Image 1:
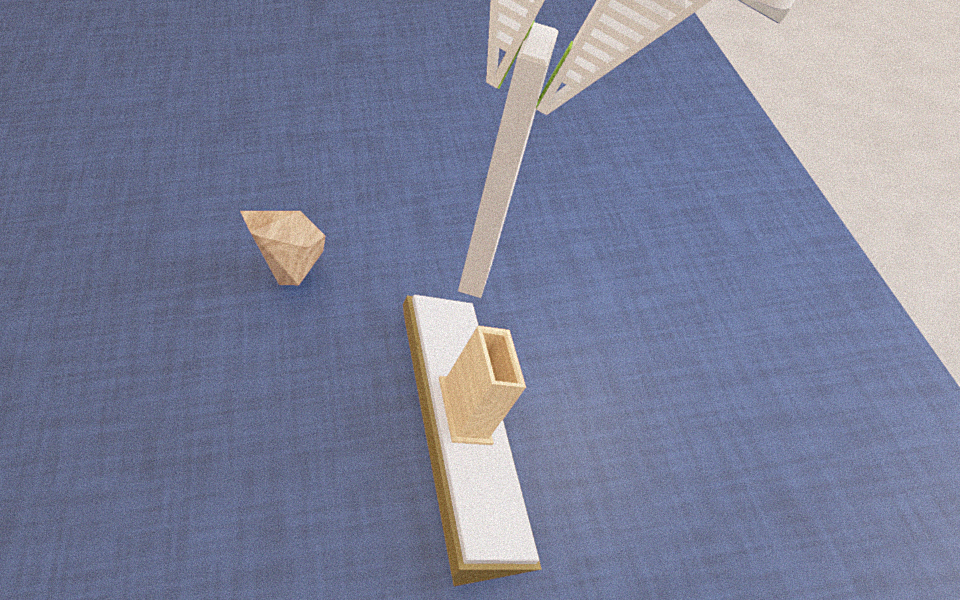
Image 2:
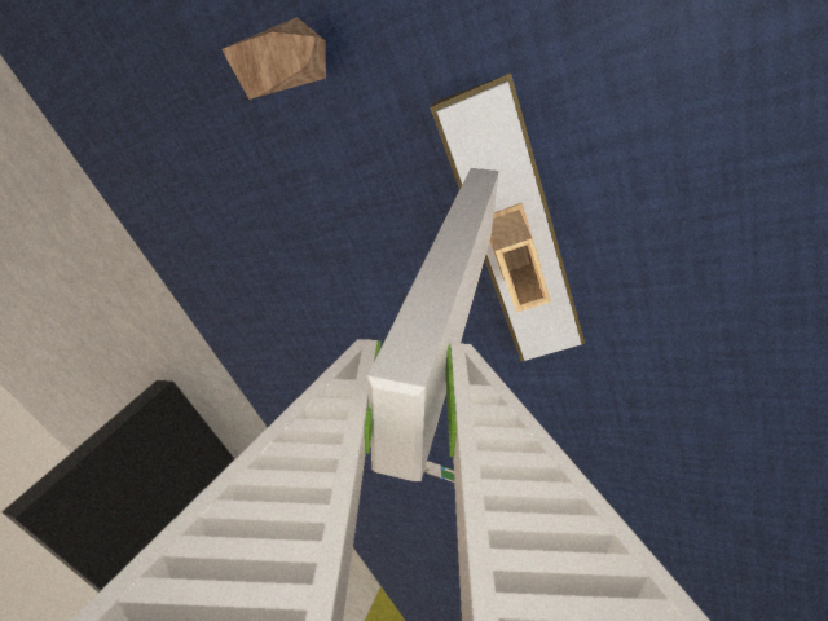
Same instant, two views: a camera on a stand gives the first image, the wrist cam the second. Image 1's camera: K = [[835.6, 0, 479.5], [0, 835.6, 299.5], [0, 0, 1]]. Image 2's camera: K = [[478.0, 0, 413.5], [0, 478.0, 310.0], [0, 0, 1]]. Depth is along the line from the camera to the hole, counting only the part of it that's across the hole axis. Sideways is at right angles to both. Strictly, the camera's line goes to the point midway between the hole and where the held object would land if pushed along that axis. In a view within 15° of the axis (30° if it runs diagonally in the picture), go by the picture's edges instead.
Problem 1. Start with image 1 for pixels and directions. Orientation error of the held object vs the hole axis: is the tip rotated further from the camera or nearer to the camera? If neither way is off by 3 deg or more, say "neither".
further
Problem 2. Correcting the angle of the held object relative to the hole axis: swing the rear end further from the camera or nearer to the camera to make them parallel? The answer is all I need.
further
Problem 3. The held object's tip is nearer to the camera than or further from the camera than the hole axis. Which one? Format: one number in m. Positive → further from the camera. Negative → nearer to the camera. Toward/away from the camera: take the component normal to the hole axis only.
0.0281
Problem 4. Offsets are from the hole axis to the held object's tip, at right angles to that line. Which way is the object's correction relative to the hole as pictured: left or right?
Right
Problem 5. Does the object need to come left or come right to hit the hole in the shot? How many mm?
Right, 26.3 mm
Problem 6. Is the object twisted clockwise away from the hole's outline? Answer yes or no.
Yes
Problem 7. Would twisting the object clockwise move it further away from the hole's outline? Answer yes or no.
Yes
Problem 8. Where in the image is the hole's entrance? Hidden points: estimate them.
[500, 355]
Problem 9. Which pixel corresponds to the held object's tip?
[475, 276]
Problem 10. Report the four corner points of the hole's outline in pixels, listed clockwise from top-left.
[483, 330], [505, 333], [519, 381], [496, 379]
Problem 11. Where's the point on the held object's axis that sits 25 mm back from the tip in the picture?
[487, 233]
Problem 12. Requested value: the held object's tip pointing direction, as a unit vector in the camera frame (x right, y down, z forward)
[-0.19, 0.68, 0.71]
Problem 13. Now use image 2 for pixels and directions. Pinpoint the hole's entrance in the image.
[523, 277]
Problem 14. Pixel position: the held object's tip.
[481, 202]
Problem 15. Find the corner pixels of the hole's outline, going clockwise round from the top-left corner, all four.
[502, 254], [527, 245], [543, 298], [520, 306]
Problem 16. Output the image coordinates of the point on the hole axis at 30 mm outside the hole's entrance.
[536, 314]
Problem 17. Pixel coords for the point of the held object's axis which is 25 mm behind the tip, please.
[470, 231]
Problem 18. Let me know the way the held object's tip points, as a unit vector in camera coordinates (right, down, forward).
[0.25, -0.55, 0.79]
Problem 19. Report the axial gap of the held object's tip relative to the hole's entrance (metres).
0.0063
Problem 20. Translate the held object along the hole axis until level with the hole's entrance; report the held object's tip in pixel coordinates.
[480, 197]
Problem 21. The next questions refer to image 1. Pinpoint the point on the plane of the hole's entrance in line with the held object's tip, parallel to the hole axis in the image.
[469, 286]
